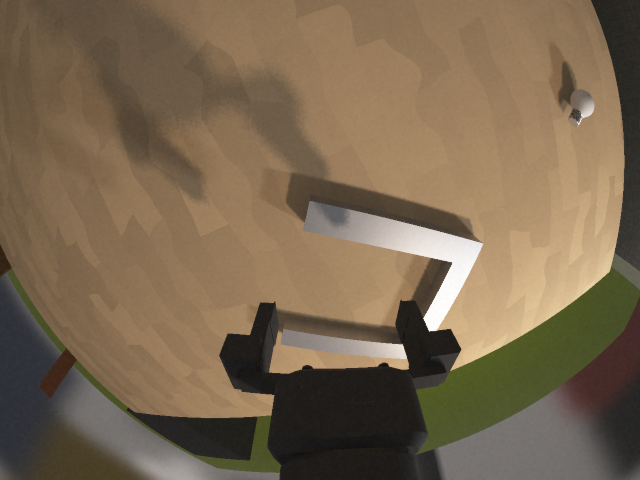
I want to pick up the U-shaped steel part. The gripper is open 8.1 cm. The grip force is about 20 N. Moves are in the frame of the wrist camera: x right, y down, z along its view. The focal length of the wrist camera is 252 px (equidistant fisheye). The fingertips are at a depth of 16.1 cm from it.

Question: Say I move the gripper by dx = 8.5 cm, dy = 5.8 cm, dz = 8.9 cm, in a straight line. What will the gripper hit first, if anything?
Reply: The U-shaped steel part

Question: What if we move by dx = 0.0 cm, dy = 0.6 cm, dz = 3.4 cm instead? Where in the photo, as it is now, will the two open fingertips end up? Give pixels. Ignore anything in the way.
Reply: [284, 309] and [385, 307]

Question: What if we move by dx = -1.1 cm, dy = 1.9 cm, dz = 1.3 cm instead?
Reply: [266, 333] and [376, 333]
